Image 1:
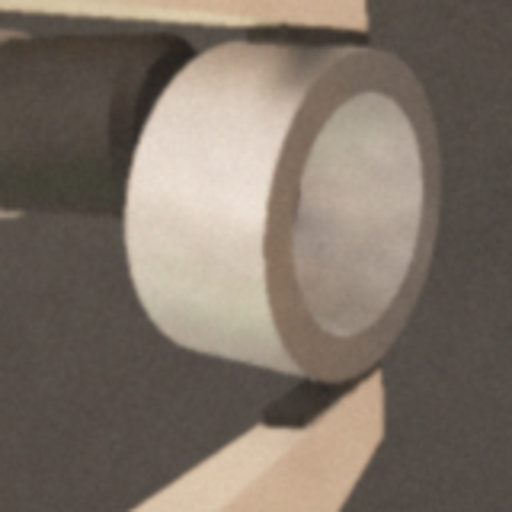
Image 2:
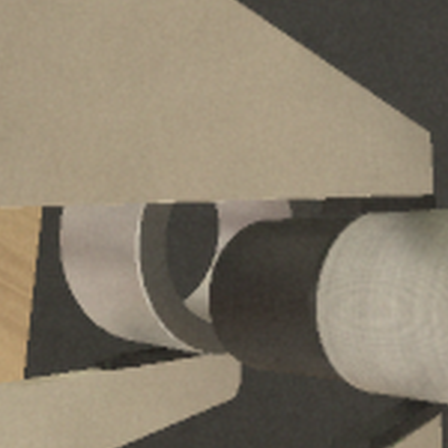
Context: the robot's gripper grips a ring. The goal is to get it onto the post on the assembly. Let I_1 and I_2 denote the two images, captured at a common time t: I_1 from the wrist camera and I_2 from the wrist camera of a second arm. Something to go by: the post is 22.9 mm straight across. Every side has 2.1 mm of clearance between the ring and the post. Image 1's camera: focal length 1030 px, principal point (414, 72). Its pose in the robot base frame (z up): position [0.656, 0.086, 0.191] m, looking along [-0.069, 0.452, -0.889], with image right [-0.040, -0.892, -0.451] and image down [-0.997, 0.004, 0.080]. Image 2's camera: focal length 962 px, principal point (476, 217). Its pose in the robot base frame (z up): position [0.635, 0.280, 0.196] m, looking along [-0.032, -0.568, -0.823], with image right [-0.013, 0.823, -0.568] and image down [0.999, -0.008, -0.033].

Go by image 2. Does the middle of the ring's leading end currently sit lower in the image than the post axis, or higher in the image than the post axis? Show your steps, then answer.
Leading end at (233, 239), post at (264, 293)
Gap along the axis ≈ 7.5 mm
Pushed straight on, it lands at (263, 239)
Its miss has a component of 53.6 px up in the image
Scale that way ≈ 6.49 px/mm
Offset = 53.6 / 6.49 = 8.3 mm
Answer: higher

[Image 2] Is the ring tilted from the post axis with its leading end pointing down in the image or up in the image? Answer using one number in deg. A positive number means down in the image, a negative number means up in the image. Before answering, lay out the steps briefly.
Leading end at (233, 239)
10 mm back along its center line: (191, 235)
If it were straight, that would be at (197, 239)
The difference has a component of 3.4 px up in the image
At about 6.05 px/mm, that's 3.4 / 6.05 = 0.6 mm
Its tail end leans asin(0.6 / 10) = 3° that way, so its leading end points down in the image
Answer: 3

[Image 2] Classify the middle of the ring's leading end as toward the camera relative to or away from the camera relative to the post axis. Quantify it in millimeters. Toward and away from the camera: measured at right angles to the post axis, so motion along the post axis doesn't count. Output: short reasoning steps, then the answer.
Image 2: leading end at (233, 239), post at (264, 293)
Image 1: leading end at (236, 194), post at (181, 125)
Let g be the gap along the axis, d the offset away from image 2's camera, and s the offset downward in image 2
s ≈ -8.2 mm
In image 2 it looks 5.4 mm out along the axis: 0.61 g - 0.79 d - 0.03 s = 5.4
In image 1 it looks 6.7 mm out along the axis: 0.83 g + 0.56 d - 0.09 s = 6.7
Solving: g = 7.6 mm, d = -0.6 mm
Answer: toward, 0.6 mm

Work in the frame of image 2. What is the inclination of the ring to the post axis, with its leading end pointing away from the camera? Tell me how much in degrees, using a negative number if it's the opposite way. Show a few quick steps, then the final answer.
Leading end at (233, 239)
10 mm back along its center line: (191, 235)
If it were straight, that would be at (197, 239)
The difference has a component of 7.0 px toward the camera
At about 5.24 px/mm, that's 7.0 / 5.24 = 1.3 mm
Its tail end leans asin(1.3 / 10) = 7° that way, so its leading end points away from the camera
Answer: 7
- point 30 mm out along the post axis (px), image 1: (407, 127)
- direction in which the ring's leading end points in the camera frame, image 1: [-0.87, -0.06, 0.48]
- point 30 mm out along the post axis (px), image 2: (156, 286)
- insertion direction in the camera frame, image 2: [0.77, -0.01, -0.64]
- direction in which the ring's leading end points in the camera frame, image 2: [0.84, 0.05, -0.54]
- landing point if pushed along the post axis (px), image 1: (183, 192)
